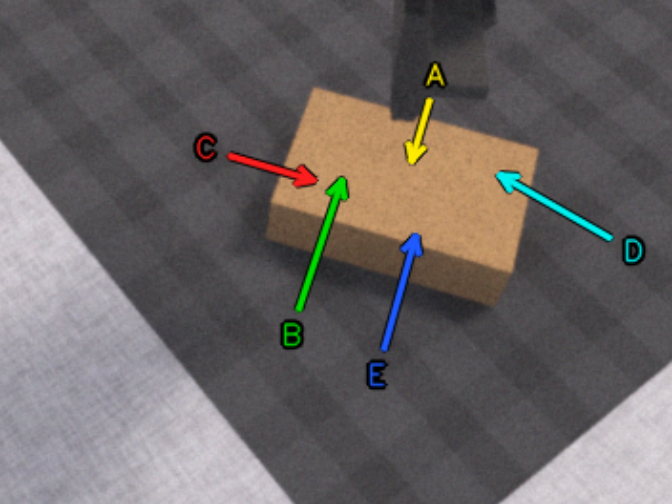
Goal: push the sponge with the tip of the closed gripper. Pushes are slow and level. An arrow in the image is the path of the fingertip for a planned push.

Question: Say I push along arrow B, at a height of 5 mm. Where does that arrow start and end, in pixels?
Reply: From (298, 309) to (341, 180)

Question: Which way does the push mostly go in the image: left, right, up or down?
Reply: up

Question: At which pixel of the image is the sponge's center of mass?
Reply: (401, 194)

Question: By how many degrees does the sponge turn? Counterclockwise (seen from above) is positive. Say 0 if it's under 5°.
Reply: -33
